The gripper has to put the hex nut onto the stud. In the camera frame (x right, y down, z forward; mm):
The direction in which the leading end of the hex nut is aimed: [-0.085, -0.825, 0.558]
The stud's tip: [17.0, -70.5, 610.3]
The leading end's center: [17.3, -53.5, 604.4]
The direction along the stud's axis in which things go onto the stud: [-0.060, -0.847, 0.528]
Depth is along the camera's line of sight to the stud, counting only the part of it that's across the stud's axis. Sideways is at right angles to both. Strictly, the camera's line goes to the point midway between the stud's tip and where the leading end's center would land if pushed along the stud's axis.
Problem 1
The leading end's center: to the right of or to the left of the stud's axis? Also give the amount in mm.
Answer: left, 1 mm
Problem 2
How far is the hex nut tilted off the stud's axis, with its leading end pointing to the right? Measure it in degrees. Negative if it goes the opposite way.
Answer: -2
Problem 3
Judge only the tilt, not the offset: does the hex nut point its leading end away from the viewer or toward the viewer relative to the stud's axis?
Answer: away
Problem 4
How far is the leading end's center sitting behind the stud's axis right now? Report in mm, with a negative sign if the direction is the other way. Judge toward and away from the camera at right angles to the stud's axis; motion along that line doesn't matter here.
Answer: 4
